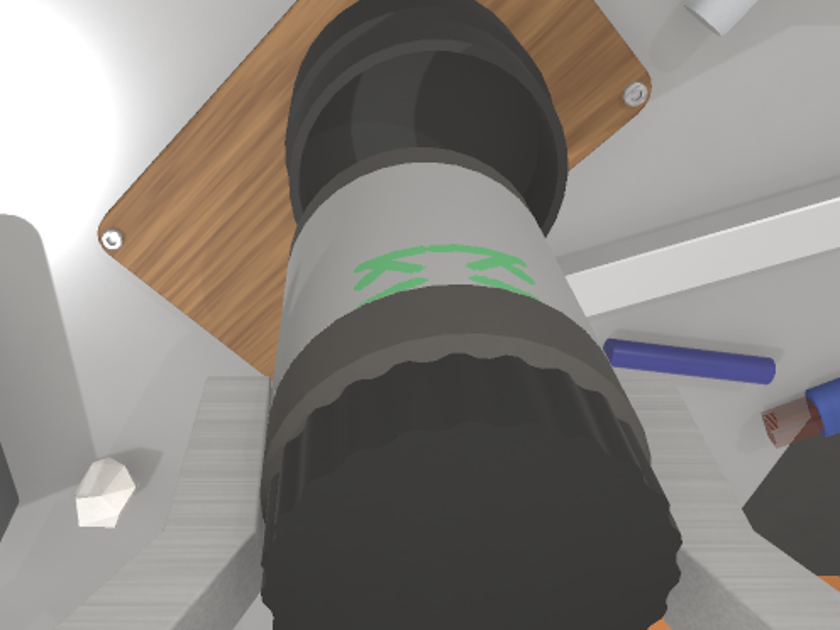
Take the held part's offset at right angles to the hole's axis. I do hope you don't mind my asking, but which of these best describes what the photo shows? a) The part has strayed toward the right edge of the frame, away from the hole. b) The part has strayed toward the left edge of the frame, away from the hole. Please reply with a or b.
b

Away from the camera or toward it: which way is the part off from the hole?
away
